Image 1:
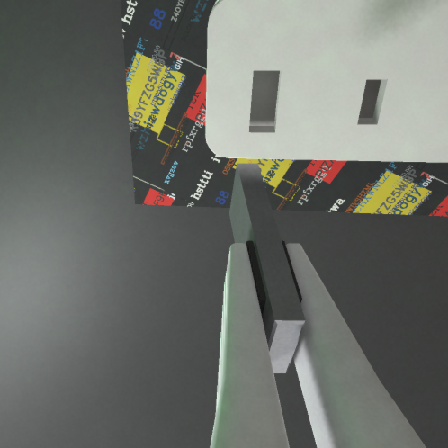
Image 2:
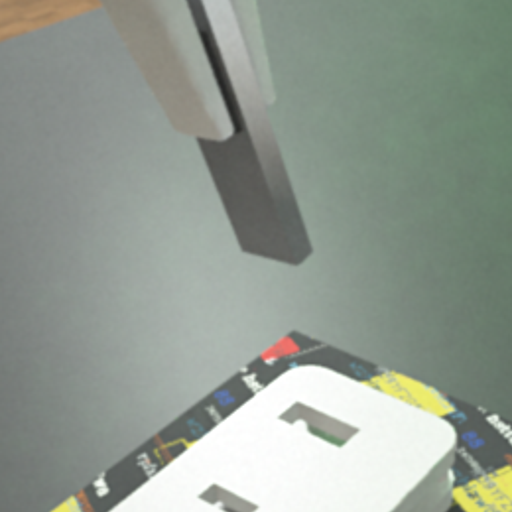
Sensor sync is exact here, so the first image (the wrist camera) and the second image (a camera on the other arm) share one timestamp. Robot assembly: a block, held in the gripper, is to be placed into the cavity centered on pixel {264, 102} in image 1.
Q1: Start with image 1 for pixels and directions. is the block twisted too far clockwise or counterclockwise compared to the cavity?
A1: clockwise

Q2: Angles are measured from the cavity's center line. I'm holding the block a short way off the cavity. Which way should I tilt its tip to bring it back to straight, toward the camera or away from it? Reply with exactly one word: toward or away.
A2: away

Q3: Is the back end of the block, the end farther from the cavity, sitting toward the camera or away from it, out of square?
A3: Away from it

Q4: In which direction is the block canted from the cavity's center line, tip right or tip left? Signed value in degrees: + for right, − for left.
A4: -7.5

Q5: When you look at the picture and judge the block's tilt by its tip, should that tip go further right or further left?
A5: The tip should go further right.

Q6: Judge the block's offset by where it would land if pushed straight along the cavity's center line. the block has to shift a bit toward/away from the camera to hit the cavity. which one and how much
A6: toward, 12.7 mm

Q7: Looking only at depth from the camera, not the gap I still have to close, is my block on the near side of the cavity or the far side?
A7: It's on the far side.
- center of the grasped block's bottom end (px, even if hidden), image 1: (242, 188)
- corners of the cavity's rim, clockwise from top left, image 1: (253, 70), (281, 70), (275, 132), (248, 132)
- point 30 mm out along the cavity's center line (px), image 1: (268, 131)
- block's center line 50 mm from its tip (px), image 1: (273, 315)
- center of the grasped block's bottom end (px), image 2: (277, 253)
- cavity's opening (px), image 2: (318, 423)
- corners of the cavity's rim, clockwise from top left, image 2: (274, 418), (296, 399), (361, 429), (340, 448)
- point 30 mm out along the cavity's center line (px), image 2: (308, 329)
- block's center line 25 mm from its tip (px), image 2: (240, 153)
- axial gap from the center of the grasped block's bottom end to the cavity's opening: 42.5 mm
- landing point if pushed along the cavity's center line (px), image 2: (295, 393)
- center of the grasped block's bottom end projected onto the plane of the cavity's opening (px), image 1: (242, 138)
